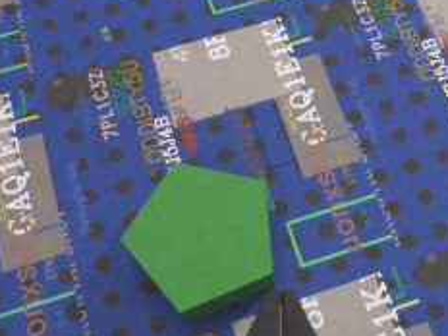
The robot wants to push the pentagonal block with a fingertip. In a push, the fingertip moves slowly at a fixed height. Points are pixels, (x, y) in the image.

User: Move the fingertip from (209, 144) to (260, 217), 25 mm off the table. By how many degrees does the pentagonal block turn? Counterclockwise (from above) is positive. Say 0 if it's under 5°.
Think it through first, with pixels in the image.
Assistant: In the image, it goes mostly down.
The center of mass is at (206, 239). Projected to the push's height, it's at (203, 234).
The push's line passes right of the center of mass.
Pushing down, right of the center of mass, turns it clockwise.
Answer: -33
